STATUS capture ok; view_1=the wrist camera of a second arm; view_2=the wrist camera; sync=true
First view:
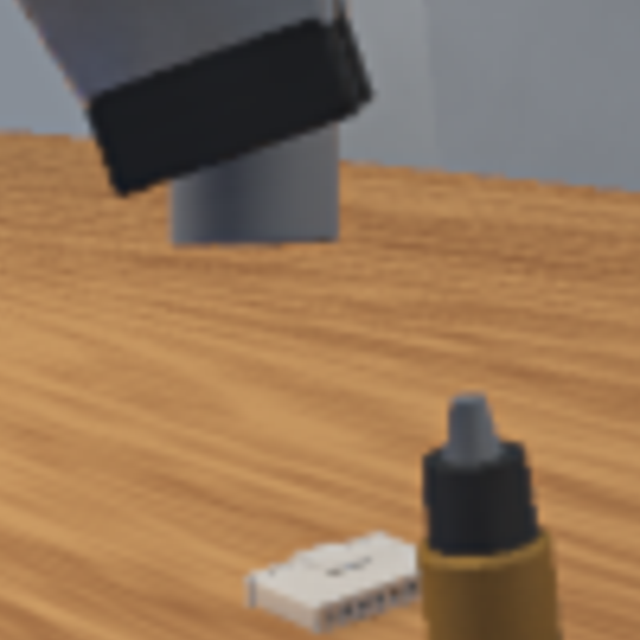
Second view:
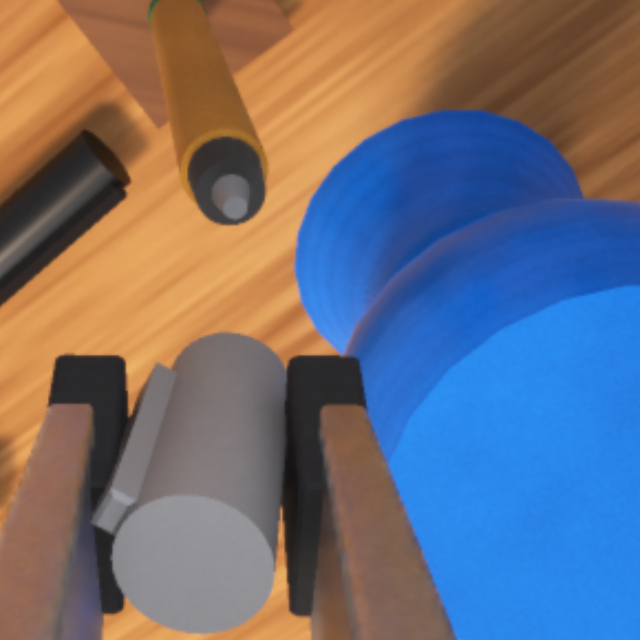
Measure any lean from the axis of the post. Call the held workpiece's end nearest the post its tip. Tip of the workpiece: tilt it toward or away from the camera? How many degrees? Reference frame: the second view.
Toward, 7°

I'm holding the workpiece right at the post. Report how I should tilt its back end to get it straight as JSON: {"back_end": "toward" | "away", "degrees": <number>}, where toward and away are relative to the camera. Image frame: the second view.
{"back_end": "away", "degrees": 7}

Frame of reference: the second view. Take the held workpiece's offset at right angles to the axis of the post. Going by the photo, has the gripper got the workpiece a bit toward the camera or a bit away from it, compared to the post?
A bit away from the camera, 15.3 mm.

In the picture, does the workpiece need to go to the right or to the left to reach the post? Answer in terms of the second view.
It needs to go to the right.

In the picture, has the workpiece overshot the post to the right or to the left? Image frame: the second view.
It has overshot to the left.

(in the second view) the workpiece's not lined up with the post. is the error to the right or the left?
to the left

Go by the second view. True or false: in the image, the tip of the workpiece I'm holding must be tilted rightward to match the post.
False

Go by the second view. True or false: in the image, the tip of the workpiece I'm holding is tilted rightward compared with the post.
True

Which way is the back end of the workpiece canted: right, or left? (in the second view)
It's canted left.
